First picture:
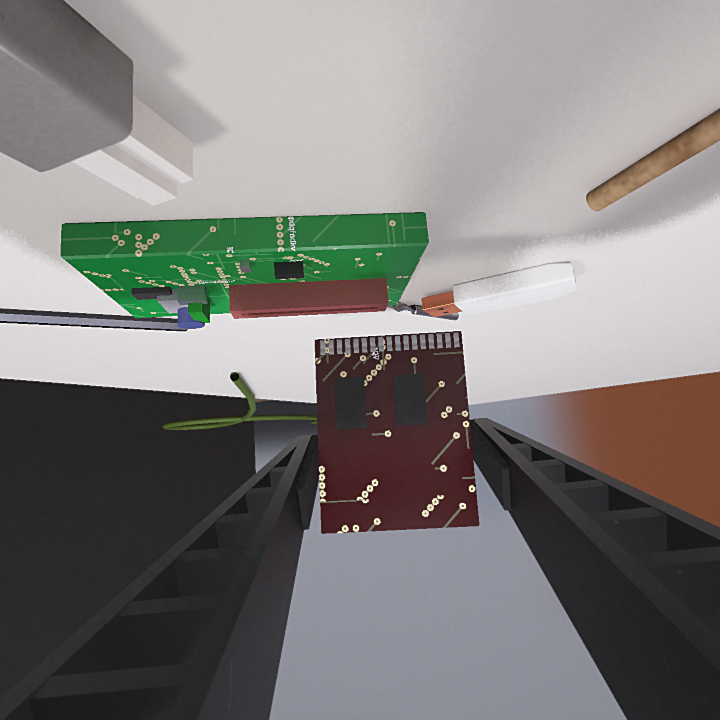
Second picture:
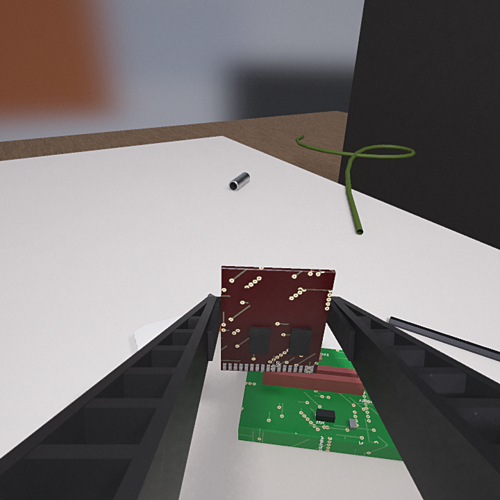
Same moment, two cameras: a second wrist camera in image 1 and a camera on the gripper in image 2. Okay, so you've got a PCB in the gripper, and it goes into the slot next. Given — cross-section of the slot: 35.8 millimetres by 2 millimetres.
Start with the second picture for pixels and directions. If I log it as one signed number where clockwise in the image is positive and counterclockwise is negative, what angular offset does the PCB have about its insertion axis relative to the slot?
-7.0°

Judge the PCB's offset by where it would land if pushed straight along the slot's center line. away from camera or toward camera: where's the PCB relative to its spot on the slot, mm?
toward camera, 12.7 mm

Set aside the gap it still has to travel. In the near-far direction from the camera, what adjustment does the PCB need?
Move it farther from the camera.

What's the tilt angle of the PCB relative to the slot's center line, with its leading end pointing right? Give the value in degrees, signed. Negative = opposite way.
-1.5

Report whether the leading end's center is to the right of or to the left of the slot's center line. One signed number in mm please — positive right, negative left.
-17.3
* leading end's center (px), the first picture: (387, 335)
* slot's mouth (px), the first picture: (310, 311)
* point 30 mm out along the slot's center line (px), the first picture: (317, 424)
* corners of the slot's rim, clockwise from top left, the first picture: (241, 313), (377, 306), (376, 309), (242, 315)
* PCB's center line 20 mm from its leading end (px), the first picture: (392, 418)
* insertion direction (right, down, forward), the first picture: [-0.08, -0.98, 0.19]
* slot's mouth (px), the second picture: (313, 371)
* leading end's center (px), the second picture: (268, 370)
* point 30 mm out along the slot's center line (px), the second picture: (322, 314)
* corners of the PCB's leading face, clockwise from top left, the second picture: (221, 367), (315, 370), (316, 373), (220, 370)
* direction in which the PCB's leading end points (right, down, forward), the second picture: [-0.04, 0.87, 0.50]
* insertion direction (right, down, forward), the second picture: [-0.02, 0.87, 0.50]
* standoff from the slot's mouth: 10.6 mm
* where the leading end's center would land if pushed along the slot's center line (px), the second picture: (267, 389)
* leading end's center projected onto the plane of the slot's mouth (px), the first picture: (383, 293)
